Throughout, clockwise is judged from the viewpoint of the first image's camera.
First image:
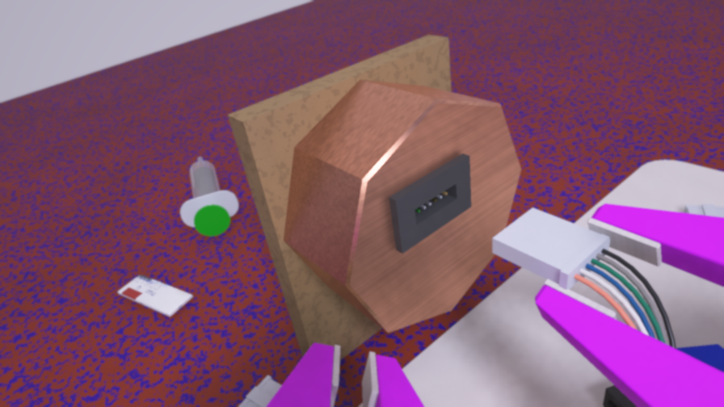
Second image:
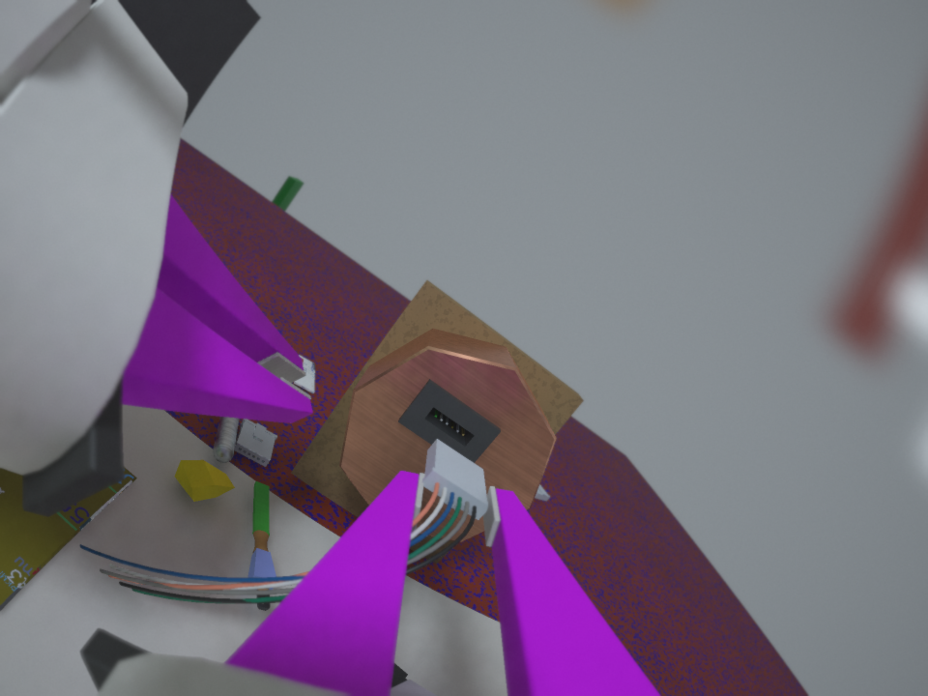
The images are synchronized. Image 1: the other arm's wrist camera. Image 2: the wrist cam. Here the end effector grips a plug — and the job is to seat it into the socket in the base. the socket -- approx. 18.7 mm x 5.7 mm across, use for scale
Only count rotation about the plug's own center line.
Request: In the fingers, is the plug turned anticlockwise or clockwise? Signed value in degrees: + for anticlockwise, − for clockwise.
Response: -24
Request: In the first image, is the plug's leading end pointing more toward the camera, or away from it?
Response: Away
